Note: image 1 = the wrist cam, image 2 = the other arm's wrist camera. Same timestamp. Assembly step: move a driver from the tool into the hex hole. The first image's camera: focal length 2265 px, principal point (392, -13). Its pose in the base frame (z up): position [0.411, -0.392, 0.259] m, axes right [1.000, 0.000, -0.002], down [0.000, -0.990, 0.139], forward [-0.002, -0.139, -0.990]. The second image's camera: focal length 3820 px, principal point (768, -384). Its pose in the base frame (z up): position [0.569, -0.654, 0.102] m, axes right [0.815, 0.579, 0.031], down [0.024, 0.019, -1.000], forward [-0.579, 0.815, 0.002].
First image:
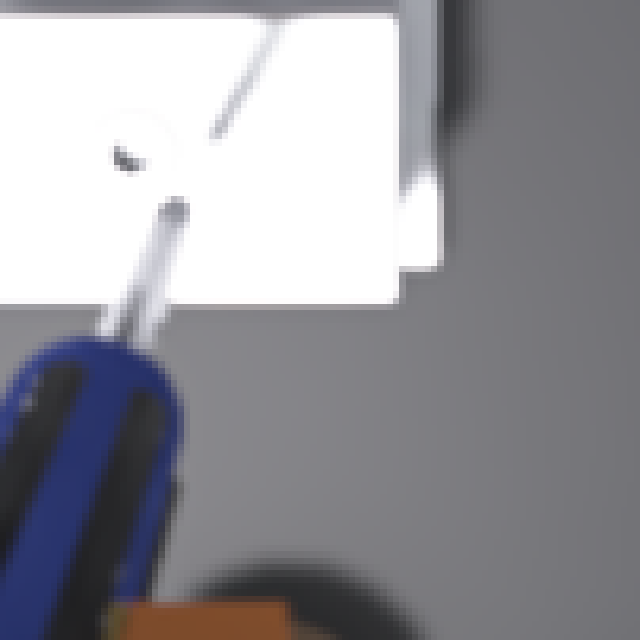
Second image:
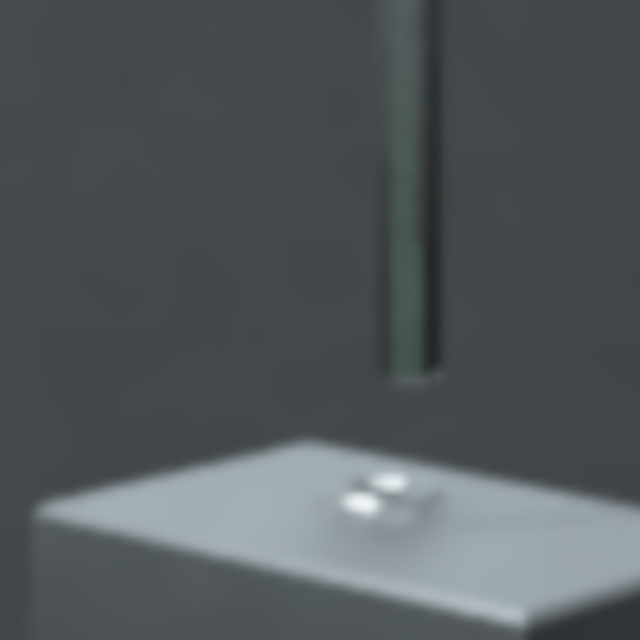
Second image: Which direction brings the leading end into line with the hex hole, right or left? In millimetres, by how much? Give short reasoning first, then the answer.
Leading end at (410, 375), hex hole at (381, 487)
Gap along the axis ≈ 9.5 mm
Pushed straight in, it lands at (406, 507)
Its miss has a component of 25.5 px right
Scale that way ≈ 13.79 px/mm
Offset = 25.5 / 13.79 = 1.8 mm
So: 1.8 mm left
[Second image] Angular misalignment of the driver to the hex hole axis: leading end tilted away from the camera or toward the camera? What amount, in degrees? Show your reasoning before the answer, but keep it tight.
If it were straight, the driver would be seen about 79° from end-on
It's seen about 78° from end-on
Its tail end leans 79 - 78 = 1° toward the camera, so its leading end points away from the camera
So: 1 degree away
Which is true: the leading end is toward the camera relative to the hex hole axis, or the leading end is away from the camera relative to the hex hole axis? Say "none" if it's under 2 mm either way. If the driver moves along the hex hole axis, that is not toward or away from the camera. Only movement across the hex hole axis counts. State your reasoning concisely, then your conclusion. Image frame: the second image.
The second image: leading end at (410, 375), hex hole at (381, 487)
The first image: leading end at (176, 211), hex hole at (131, 155)
Let g be the gap along the axis, d the offset away from the second image's camera, and s the offset to the right in the second image
s ≈ 1.8 mm
In the second image it looks 7.9 mm out along the axis: 0.97 g + 0.22 d = 7.9
In the first image it looks 6.3 mm across the axis (right is positive): -0.94 d + 0.35 s = 6.3
Solving: g = 9.5 mm, d = -6.0 mm
So: Toward
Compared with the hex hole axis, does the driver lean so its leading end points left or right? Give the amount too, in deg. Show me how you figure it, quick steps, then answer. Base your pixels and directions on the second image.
Leading end at (410, 375)
20 mm back along its center line: (411, 98)
If it were straight, that would be at (419, 97)
The difference has a component of 7.9 px left
At about 13.94 px/mm, that's 7.9 / 13.94 = 0.6 mm
Its tail end leans asin(0.6 / 20) = 2° that way, so its leading end points right
So: 2 degrees right
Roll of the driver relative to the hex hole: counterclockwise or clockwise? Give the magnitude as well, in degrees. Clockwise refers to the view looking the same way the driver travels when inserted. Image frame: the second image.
Hard to tell from this view: probably between 14 degrees clockwise and 20 degrees counterclockwise. I'd look again from closer, or from another side.
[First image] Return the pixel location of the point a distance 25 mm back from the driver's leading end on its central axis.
(145, 290)
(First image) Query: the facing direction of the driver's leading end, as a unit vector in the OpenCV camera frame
[0.01, -0.17, 0.99]
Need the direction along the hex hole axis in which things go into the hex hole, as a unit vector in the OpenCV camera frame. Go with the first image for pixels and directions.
[0.00, -0.14, 0.99]
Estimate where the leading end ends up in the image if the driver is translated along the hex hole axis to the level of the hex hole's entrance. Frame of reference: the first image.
(186, 188)
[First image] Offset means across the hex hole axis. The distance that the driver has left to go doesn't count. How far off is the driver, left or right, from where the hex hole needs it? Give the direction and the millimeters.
5.3 mm right
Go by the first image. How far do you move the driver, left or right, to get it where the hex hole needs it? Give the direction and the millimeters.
5.3 mm left
